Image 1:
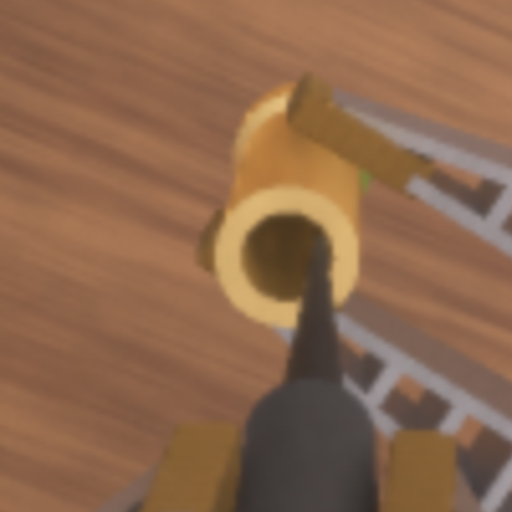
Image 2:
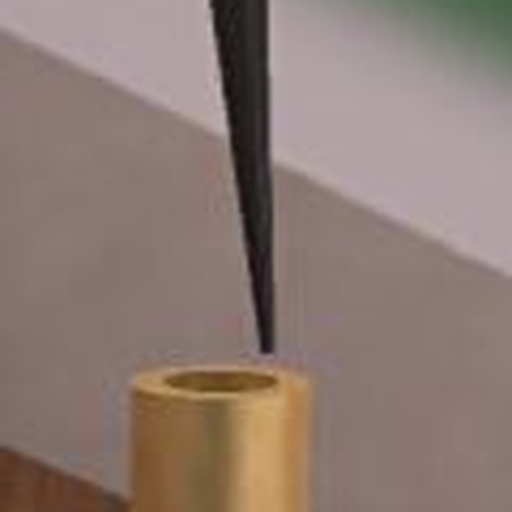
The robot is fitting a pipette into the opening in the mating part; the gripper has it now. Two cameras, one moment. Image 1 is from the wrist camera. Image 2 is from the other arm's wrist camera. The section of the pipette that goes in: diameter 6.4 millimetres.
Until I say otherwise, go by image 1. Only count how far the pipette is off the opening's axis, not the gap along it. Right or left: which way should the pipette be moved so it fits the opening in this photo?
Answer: left

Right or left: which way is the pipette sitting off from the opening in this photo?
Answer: right

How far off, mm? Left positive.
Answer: -3 mm

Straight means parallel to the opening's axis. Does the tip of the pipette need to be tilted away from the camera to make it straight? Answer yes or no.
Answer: yes

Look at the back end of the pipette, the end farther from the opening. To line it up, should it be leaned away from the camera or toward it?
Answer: Toward it

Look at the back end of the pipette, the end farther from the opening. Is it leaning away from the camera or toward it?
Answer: Away

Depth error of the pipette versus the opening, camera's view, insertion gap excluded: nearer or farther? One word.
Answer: nearer
